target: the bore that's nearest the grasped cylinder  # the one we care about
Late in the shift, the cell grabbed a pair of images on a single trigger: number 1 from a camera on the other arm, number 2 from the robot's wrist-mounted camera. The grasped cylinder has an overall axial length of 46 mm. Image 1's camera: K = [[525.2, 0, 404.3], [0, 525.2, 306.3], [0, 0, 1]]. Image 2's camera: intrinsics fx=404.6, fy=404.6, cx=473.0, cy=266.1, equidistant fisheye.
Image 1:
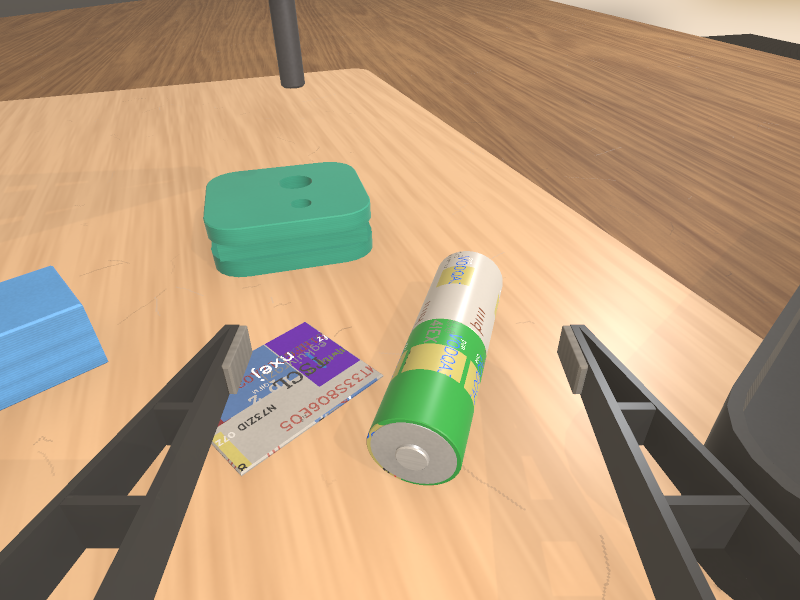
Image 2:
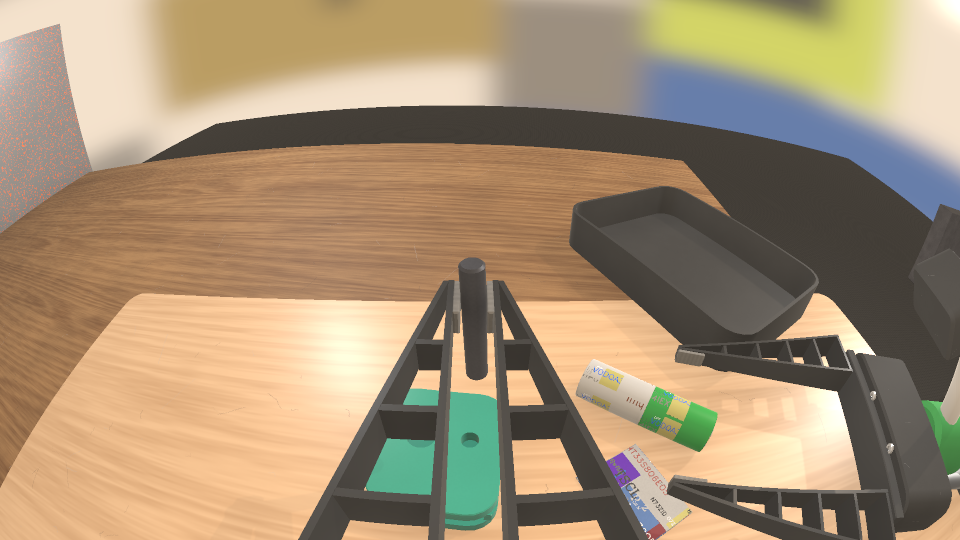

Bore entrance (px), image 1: (300, 203)
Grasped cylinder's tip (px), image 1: (293, 86)
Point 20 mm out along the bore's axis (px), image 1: (293, 149)
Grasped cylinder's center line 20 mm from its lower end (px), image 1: (283, 14)
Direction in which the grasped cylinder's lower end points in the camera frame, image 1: [0.02, 0.82, 0.57]
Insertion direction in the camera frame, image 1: [0.01, 0.81, 0.59]
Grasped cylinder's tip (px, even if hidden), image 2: (477, 373)
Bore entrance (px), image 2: (469, 439)
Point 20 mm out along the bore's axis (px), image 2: (468, 413)
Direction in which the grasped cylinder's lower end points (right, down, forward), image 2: [0.04, 0.82, 0.57]
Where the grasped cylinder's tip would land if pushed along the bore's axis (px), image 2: (477, 435)
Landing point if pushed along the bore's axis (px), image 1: (308, 205)

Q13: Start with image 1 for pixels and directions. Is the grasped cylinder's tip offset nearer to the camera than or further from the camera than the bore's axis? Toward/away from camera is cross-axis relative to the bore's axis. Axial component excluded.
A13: Nearer

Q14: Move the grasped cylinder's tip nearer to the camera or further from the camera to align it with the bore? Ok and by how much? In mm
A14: Further, 2.9 mm

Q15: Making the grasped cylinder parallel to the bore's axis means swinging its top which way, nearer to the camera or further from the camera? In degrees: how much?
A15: Nearer, 1.1°
